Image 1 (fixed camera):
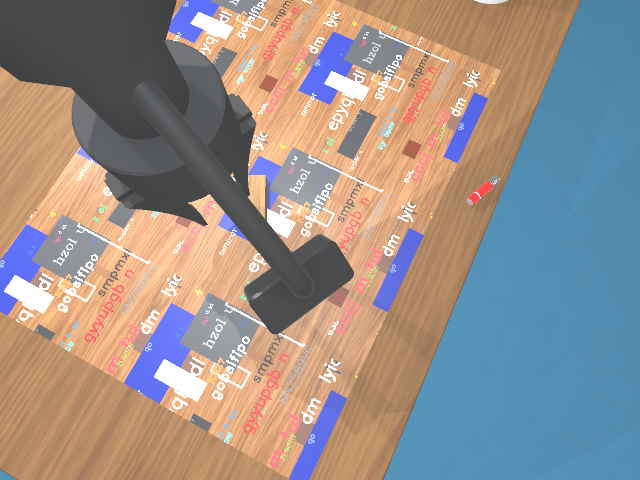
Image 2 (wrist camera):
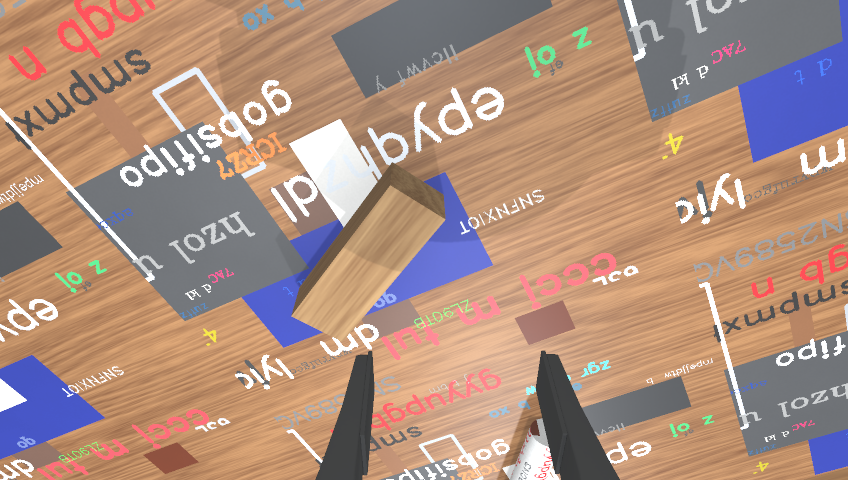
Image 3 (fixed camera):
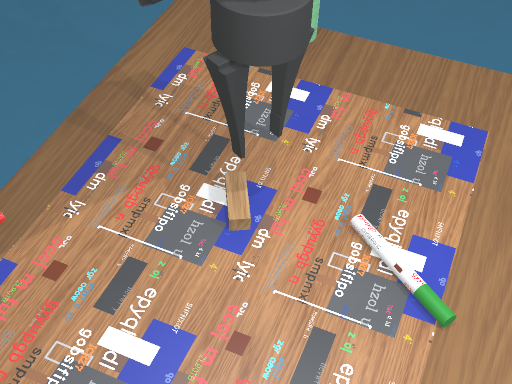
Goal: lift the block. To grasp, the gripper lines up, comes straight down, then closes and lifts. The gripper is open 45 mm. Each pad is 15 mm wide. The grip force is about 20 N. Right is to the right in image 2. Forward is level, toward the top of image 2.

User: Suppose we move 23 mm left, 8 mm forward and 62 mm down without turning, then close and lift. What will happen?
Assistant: It's held firmly, and lifts cleanly.
